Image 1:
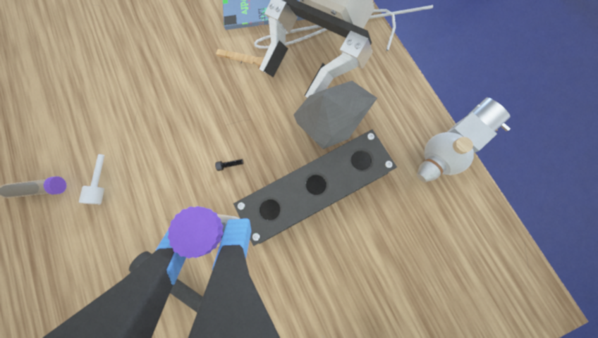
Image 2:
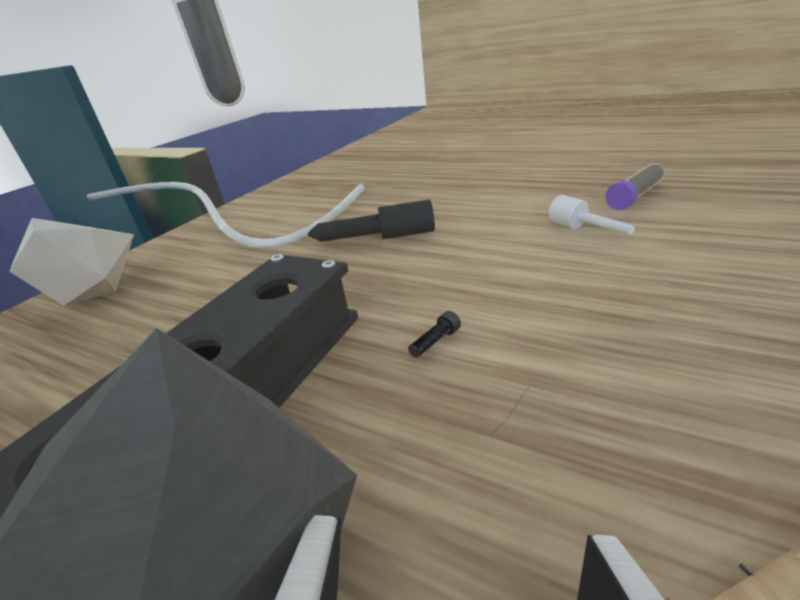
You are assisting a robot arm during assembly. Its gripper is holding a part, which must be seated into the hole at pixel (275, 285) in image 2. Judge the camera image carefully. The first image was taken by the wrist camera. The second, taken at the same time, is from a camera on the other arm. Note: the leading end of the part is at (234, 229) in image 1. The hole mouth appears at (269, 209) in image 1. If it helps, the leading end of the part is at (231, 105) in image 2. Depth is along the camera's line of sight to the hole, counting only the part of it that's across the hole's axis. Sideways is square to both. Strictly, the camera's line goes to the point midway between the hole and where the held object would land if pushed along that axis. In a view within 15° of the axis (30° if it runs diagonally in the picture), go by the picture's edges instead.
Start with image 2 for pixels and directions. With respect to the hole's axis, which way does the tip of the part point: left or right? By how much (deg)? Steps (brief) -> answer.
Tip at (231, 105)
30 mm back along its center line: (196, 5)
If it were straight, that would be at (200, 4)
The difference has a component of 4.3 px left
At about 3.27 px/mm, that's 4.3 / 3.27 = 1.3 mm
Its back end leans asin(1.3 / 30) = 2° that way, so its tip points right
Answer: right, 2°
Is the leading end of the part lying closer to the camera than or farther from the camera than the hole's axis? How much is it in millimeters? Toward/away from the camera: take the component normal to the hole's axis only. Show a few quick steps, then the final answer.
Tip at (231, 105), hole at (275, 285)
Gap along the axis ≈ 65.6 mm
Pushed straight in, it lands at (280, 266)
Its miss has a component of 17.0 px farther from the camera
Scale that way ≈ 1.04 px/mm
Offset = 17.0 / 1.04 = 16.3 mm
Answer: farther, 16.3 mm
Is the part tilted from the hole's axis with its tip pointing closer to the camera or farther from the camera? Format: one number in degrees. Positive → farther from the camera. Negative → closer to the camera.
+1
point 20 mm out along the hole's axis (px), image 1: (265, 207)
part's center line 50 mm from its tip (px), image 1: (200, 231)
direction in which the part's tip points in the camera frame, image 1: [0.00, 0.22, 0.98]
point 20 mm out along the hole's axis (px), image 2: (261, 240)
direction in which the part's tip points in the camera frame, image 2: [0.16, 0.82, 0.55]
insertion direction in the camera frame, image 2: [0.12, 0.84, 0.53]
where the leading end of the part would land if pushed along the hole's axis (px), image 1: (258, 227)
